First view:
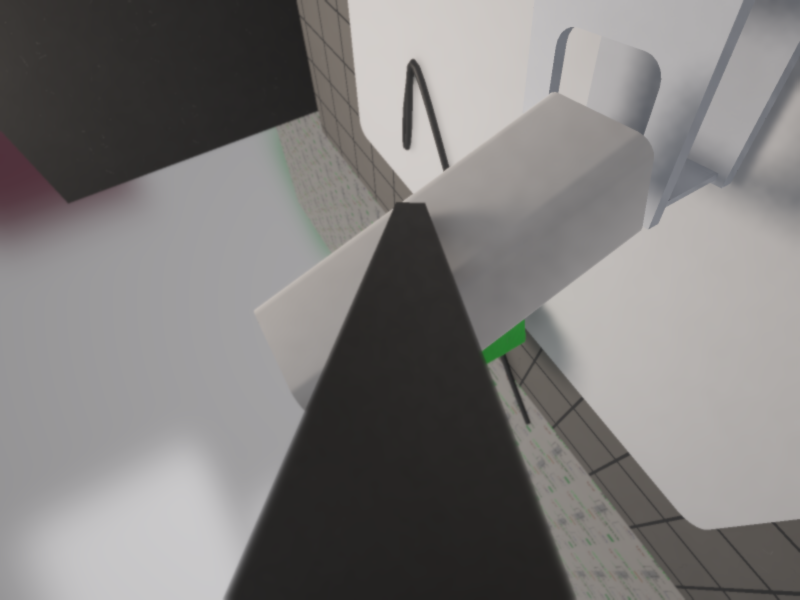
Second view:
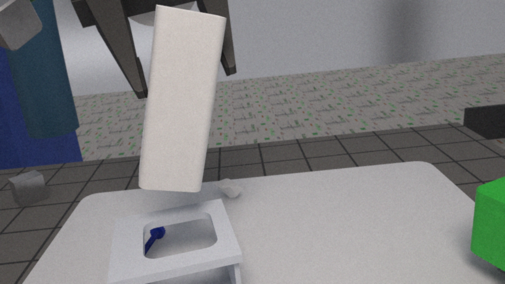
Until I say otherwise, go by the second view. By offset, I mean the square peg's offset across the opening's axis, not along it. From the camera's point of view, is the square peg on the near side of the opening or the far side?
The far side.

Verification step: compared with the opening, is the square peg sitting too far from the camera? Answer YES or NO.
YES

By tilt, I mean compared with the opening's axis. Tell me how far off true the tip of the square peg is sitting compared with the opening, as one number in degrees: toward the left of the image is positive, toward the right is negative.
15°

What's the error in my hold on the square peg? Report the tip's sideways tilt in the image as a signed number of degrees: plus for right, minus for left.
-15°

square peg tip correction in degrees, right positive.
15
